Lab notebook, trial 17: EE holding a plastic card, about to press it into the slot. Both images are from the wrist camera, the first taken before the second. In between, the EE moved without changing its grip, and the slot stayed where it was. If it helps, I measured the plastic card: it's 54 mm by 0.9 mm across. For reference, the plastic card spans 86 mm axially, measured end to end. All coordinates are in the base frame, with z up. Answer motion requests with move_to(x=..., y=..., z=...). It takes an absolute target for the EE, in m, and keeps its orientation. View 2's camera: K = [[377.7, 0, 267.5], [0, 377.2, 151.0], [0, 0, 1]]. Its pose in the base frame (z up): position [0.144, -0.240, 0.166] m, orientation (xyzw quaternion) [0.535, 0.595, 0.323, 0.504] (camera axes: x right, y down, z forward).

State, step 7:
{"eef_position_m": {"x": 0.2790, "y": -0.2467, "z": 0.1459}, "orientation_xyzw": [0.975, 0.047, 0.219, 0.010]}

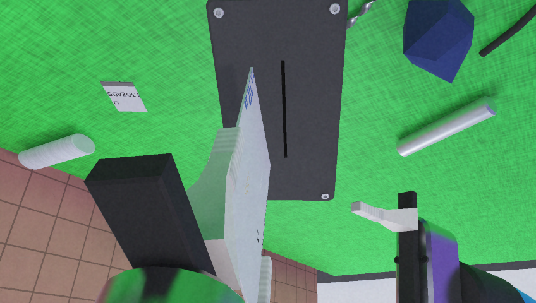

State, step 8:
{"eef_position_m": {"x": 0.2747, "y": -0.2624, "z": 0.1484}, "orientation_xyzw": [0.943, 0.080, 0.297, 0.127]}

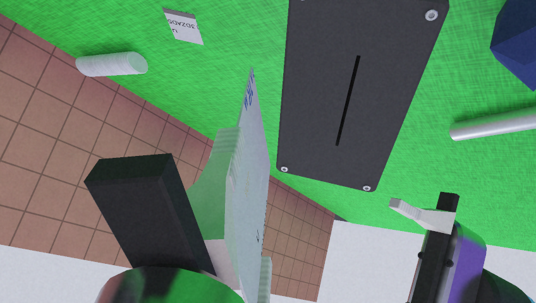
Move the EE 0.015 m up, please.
move_to(x=0.2747, y=-0.2624, z=0.1634)
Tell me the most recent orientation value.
[0.943, 0.080, 0.297, 0.127]
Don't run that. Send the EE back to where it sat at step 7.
move_to(x=0.2790, y=-0.2467, z=0.1459)
